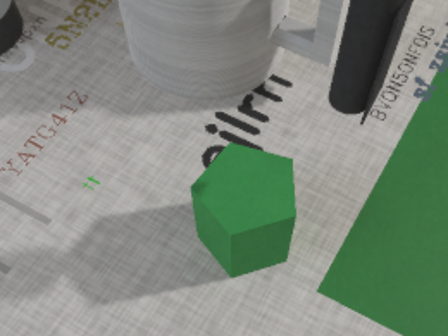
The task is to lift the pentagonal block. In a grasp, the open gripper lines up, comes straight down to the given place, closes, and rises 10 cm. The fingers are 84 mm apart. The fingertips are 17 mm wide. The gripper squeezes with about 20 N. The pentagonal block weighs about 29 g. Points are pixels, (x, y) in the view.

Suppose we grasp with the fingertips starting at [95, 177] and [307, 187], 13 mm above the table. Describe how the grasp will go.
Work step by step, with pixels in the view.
Way in: clear.
The fingers overlap it by 22 mm from their tips.
Width at the pads: 25 mm
Once gripped, the pads press on it about 20° from head-on.
Weight: about 29 g
Center of mass: [246, 213], 14 mm horizontally from the middle of where it's gripped
The pads can hold that.
Answer: It's held firmly, and lifts cleanly.
